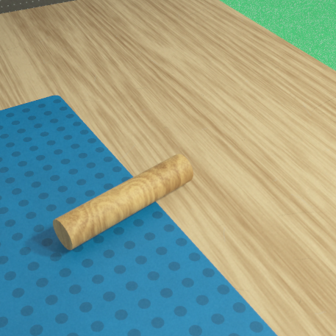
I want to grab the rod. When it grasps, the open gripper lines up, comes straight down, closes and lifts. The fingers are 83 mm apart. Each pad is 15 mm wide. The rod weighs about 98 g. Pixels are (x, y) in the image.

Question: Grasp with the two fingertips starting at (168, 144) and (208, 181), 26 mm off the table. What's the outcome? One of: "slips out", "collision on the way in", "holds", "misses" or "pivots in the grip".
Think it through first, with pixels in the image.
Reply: Way in: clear.
The fingers overlap it by 10 mm from their tips.
They meet a corner or a slope.
That's too steep for friction to hold.
Answer: slips out
